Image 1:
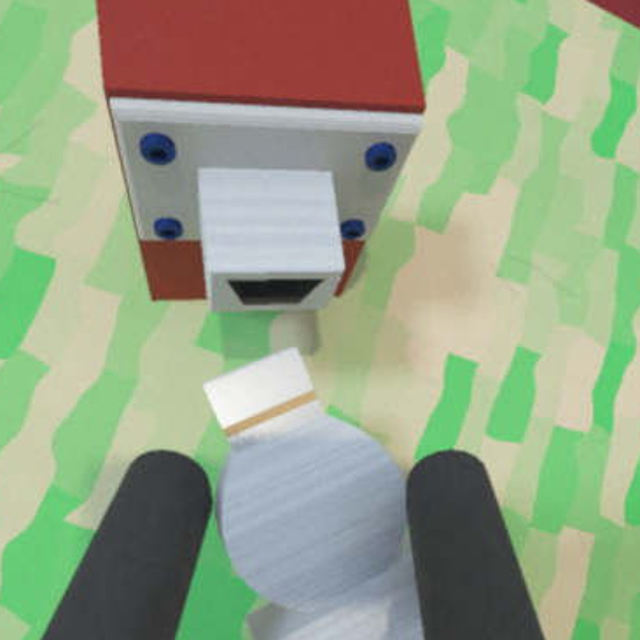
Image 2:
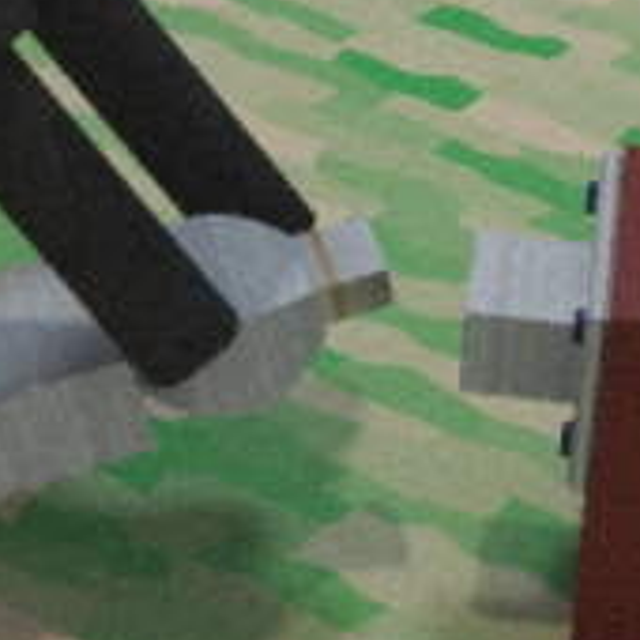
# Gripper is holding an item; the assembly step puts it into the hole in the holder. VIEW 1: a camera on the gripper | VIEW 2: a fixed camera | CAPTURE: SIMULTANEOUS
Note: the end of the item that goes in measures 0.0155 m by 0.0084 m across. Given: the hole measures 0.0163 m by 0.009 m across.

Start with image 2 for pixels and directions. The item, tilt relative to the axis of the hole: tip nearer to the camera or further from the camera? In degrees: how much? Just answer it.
8° further
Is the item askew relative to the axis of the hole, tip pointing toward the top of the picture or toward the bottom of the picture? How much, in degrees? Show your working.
Tip at [382, 264]
50 mm back along its center line: [58, 363]
If it were straight, that would be at [47, 226]
The difference has a component of 134.5 px toward the bottom of the picture
At about 6.78 px/mm, that's 134.5 / 6.78 = 19.8 mm
Its tail end leans asin(19.8 / 50) = 23° that way, so its tip points toward the top of the picture
=> 23° up
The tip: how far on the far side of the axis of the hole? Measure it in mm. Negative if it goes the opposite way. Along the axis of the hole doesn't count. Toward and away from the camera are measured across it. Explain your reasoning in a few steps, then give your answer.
Image 2: tip at [382, 264], hole at [467, 310]
Image 1: tip at [246, 366], hole at [274, 292]
Let g be the gap along the axis, d the offset away from image 2's camera, and s the offset downward in image 2
s ≈ -5.4 mm
In image 2 it looks 13.4 mm out along the axis: 1.0 g - 0.03 d = 13.4
In image 1 it looks -5.8 mm across the axis (right is positive): -0.91 d + 0.42 s = -5.8
Solving: g = 13.5 mm, d = 3.9 mm
=> +3.9
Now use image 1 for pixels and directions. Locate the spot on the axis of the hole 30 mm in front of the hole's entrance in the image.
[295, 466]
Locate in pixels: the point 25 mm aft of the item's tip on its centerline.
[307, 507]
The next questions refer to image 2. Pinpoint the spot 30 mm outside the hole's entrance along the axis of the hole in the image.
[265, 287]
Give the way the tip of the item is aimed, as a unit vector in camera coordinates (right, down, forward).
[0.94, -0.31, 0.11]
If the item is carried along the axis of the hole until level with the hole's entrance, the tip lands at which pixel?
[472, 274]
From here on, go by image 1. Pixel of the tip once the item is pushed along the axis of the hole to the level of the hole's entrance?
[237, 286]
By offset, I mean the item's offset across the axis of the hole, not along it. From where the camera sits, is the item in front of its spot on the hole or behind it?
in front
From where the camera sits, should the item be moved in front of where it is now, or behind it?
behind
